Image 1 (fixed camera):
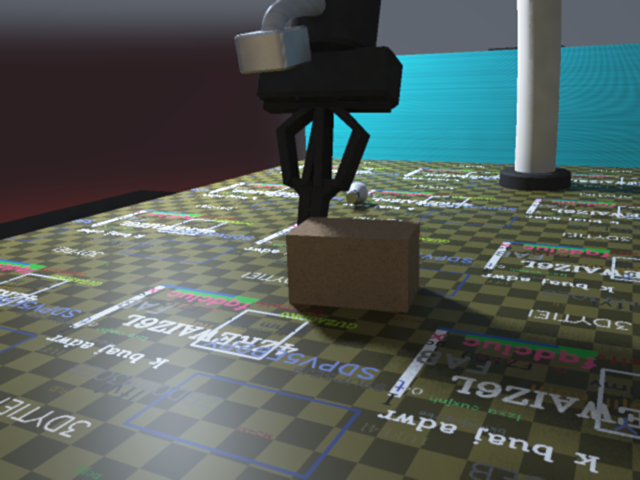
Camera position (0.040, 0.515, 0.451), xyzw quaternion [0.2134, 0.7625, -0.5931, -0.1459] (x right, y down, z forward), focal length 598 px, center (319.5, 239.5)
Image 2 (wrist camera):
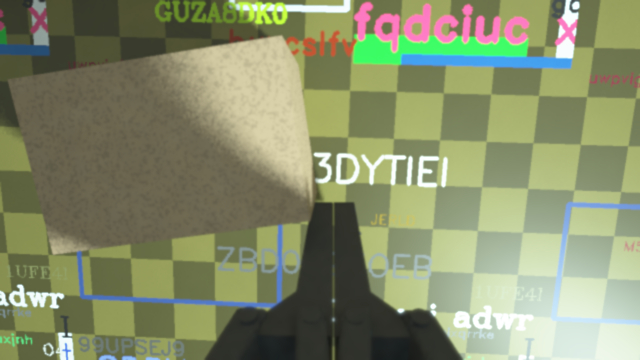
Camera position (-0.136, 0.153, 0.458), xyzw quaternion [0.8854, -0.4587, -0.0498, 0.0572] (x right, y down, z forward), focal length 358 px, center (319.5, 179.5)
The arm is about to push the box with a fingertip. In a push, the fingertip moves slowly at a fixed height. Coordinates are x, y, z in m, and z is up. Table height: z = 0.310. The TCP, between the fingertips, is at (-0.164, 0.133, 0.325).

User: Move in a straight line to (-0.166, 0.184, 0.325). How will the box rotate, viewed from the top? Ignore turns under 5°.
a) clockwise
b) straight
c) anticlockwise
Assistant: c

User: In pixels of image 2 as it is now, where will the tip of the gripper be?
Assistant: (219, 145)

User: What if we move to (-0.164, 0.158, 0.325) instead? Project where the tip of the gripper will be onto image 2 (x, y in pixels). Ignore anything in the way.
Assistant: (280, 181)
